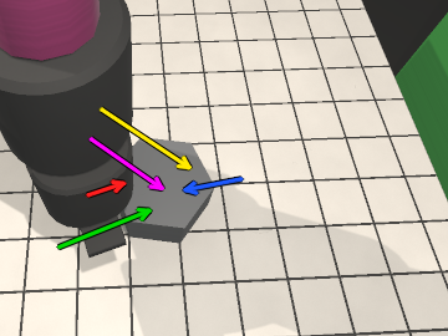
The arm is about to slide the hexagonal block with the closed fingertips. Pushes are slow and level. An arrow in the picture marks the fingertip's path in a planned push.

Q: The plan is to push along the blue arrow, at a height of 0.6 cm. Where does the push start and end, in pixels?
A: From (241, 179) to (185, 189)

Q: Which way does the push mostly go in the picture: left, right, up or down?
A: left

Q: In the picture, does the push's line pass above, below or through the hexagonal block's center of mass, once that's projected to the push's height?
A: Through it

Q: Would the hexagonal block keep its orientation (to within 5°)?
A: Yes.
